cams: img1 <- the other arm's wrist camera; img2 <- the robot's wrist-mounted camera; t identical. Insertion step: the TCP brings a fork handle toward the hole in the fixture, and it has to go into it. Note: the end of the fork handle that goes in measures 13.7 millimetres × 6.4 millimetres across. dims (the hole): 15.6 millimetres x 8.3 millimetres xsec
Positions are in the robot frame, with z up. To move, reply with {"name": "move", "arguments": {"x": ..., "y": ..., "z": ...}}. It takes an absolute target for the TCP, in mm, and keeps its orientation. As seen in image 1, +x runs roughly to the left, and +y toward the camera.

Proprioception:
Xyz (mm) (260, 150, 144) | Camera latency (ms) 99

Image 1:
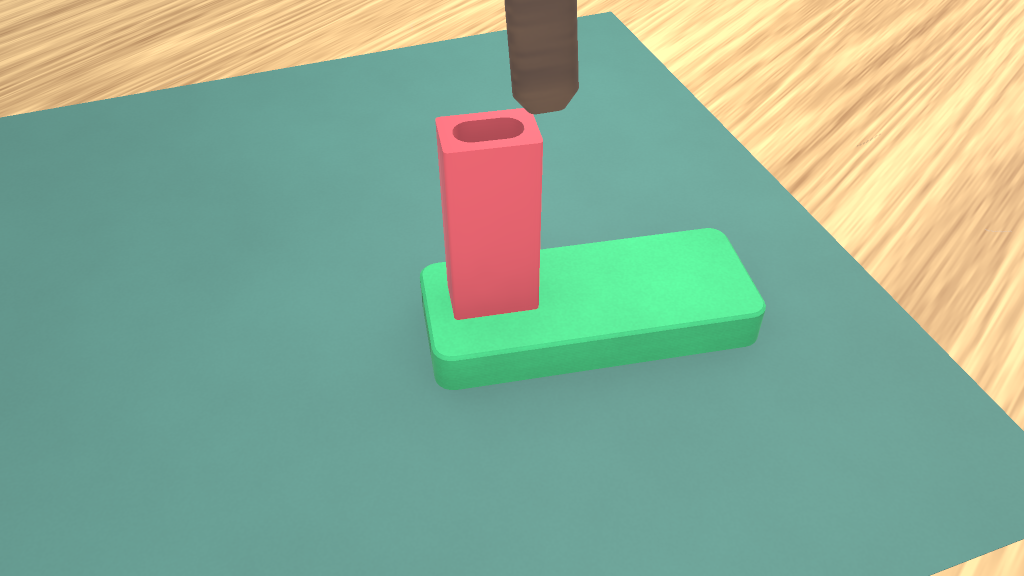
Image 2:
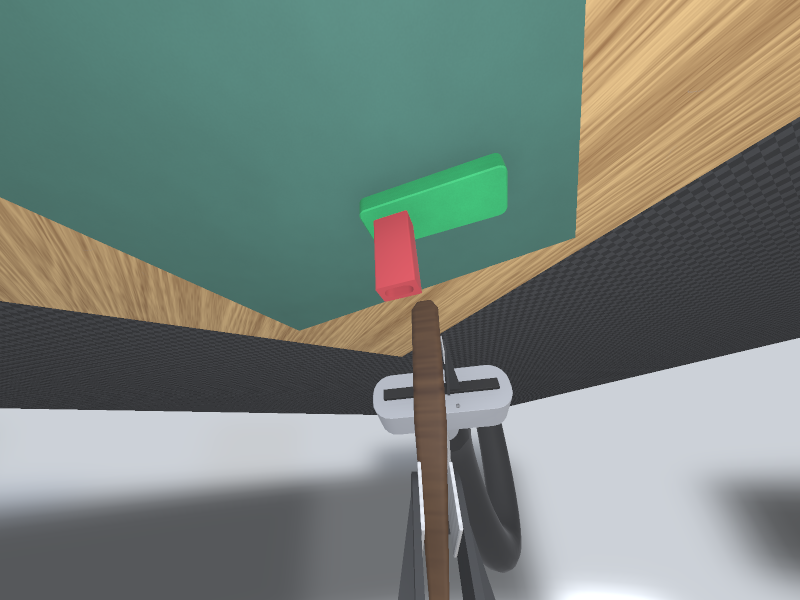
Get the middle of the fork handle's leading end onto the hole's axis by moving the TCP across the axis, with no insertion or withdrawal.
{"name": "move", "arguments": {"x": 272, "y": 148, "z": 144}}

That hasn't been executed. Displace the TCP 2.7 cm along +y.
{"name": "move", "arguments": {"x": 260, "y": 177, "z": 144}}
